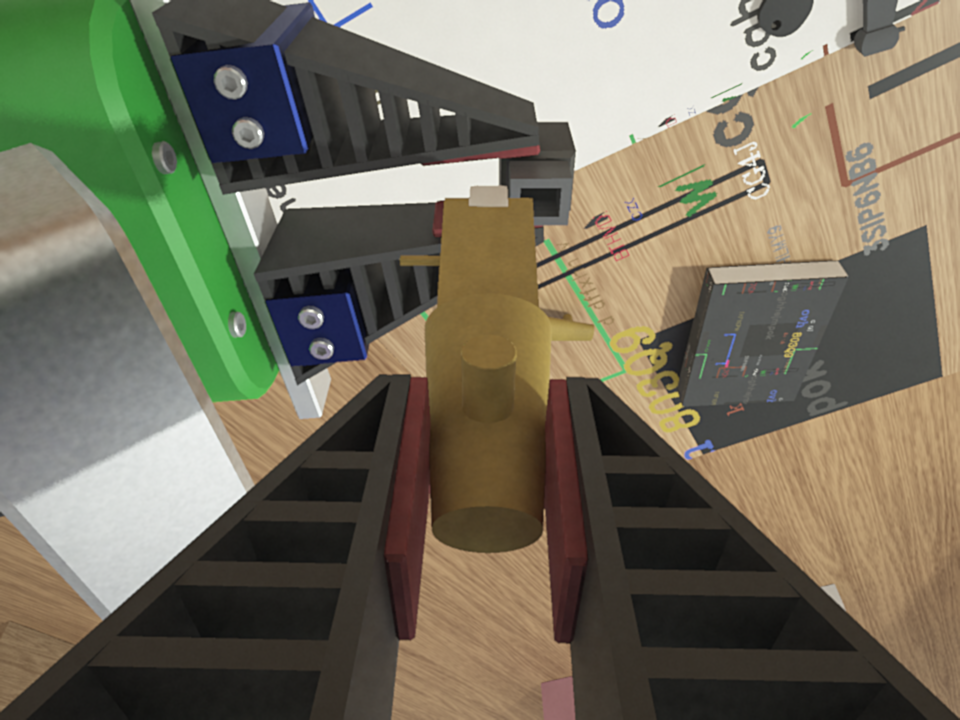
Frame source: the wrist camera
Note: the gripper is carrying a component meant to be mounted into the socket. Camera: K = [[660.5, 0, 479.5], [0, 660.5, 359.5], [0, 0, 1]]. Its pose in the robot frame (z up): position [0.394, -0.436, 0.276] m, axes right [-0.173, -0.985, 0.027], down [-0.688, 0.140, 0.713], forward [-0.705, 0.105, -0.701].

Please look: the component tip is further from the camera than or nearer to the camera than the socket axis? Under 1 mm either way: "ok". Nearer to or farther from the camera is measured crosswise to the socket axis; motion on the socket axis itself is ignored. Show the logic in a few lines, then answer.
Tip at (488, 193), socket at (540, 202)
Gap along the axis ≈ 0.9 mm
Pushed straight in, it lands at (488, 190)
Its miss has a component of 17.1 px nearer to the camera
Scale that way ≈ 5.19 px/mm
Offset = 17.1 / 5.19 = 3.3 mm
So: nearer
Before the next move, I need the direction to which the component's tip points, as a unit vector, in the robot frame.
[-0.11, -0.02, -0.99]
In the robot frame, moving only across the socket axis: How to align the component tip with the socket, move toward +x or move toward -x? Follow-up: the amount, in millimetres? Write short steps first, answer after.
Move to the right ≈ 9.0 mm, along [-0.06, -1.00, 0.02]
Move further from the camera ≈ 3.3 mm, along [-0.99, 0.06, 0.10]
x: 9.0 × -0.06 + 3.3 × -0.99 = -3.8 mm
So: -x, 3.8 mm
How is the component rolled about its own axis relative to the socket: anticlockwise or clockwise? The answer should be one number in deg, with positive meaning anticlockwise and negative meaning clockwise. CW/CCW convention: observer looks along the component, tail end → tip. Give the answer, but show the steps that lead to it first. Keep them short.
Across its tip, its midline runs from (477, 193) to (499, 193)
Matched to the socket, that would run from (477, 193) to (499, 193)
So it's rolled about 0°
So: 0
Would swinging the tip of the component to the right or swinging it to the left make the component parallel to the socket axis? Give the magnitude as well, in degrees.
left, 1°
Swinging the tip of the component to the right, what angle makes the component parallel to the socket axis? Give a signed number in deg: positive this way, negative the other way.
-1
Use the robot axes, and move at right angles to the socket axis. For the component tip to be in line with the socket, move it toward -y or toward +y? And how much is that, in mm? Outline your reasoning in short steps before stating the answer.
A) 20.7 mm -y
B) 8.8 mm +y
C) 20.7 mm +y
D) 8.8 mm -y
Move to the right ≈ 9.0 mm, along [-0.06, -1.00, 0.02]
Move further from the camera ≈ 3.3 mm, along [-0.99, 0.06, 0.10]
y: 9.0 × -1.0 + 3.3 × 0.06 = -8.8 mm
So: D
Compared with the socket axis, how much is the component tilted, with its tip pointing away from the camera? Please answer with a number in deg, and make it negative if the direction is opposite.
1
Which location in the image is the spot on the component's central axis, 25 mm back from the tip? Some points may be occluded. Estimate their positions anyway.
(488, 269)
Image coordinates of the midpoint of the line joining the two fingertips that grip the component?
(487, 420)
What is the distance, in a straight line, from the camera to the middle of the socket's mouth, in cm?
12.2 cm
